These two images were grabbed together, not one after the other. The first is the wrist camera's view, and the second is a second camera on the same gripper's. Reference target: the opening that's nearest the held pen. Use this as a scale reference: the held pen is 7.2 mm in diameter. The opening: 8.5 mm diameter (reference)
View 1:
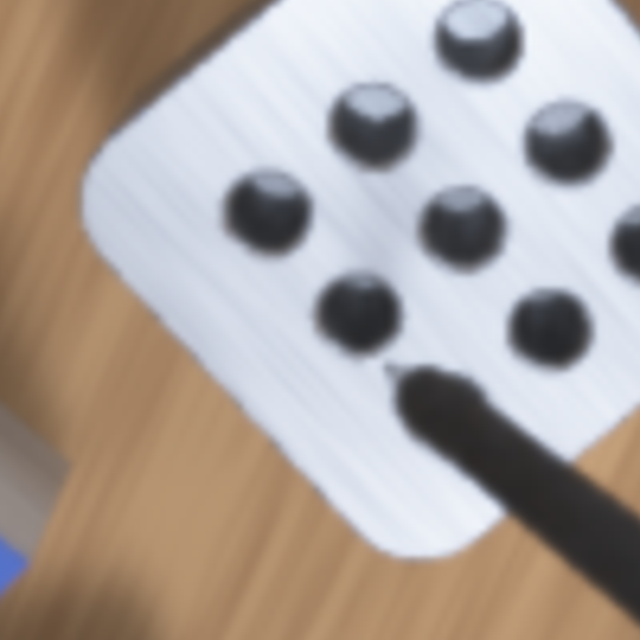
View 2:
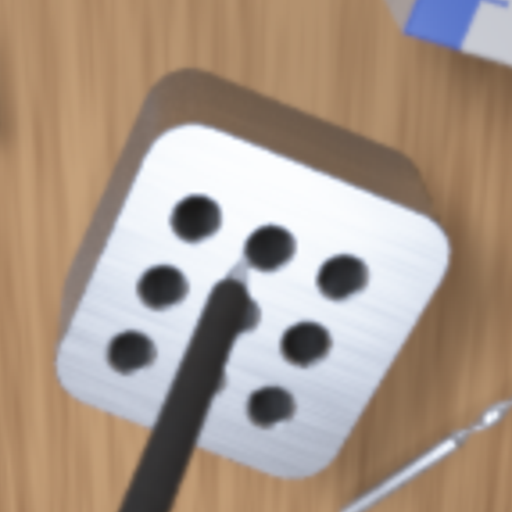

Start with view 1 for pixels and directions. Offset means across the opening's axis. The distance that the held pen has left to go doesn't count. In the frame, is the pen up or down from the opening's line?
It's down from the line in the frame.
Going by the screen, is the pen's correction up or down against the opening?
The correction is up on the screen.
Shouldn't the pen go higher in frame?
Yes
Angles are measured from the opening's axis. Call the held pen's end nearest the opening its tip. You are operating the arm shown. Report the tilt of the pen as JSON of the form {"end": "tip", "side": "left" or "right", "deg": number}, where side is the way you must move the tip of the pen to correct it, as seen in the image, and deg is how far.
{"end": "tip", "side": "right", "deg": 16}
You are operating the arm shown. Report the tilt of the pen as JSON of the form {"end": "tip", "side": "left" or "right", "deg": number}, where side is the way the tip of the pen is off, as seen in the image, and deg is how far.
{"end": "tip", "side": "left", "deg": 16}
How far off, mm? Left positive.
-3 mm
